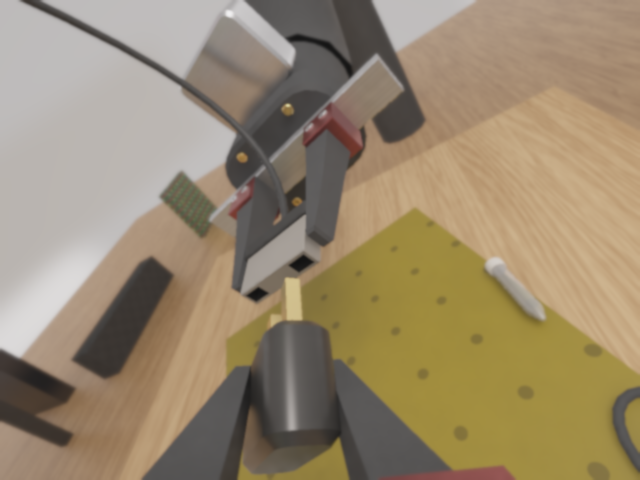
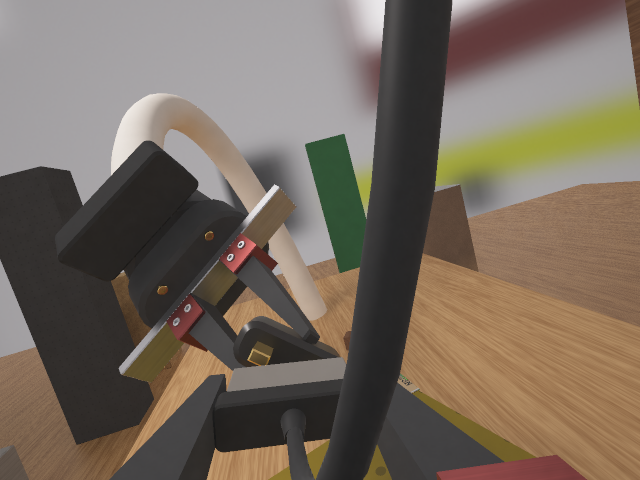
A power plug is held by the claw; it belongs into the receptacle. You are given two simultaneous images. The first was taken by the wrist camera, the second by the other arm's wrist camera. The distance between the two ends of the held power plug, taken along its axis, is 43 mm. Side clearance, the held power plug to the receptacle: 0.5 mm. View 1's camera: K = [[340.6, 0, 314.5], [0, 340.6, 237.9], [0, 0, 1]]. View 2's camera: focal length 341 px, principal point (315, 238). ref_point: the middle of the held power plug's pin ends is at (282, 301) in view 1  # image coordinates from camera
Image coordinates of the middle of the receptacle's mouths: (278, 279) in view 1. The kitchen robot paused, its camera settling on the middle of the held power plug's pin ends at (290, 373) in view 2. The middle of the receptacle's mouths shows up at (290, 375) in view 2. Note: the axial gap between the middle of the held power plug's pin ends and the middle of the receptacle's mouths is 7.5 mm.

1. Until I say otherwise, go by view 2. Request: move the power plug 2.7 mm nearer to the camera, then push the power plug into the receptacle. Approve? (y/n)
No. Tilt the power plug's rear end 10° nearer to the camera, pivoting on its tip. Twist it 29° clockwise, as seen from its rear end. Then make that move, and slide it straight in.
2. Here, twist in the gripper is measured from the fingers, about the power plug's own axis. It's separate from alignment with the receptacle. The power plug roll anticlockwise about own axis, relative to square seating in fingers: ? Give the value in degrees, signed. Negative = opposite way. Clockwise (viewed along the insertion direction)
-14
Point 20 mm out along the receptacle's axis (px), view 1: (271, 332)
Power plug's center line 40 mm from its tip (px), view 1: (286, 447)
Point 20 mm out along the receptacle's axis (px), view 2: (288, 350)
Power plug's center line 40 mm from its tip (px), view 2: (291, 350)
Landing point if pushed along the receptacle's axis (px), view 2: (291, 384)
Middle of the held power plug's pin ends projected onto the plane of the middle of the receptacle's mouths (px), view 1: (284, 283)
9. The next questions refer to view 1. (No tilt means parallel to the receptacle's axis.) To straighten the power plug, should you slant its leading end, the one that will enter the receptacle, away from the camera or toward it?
away
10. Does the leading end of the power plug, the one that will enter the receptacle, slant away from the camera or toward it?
toward
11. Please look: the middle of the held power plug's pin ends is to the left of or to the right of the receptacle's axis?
Right
